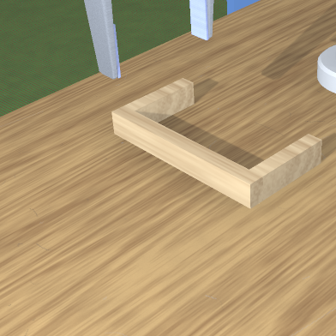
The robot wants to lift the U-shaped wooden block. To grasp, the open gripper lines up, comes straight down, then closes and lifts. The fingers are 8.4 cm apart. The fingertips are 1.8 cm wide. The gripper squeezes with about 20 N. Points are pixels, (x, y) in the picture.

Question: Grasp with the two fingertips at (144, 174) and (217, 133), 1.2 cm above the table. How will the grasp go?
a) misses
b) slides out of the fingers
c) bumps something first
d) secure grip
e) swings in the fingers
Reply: d
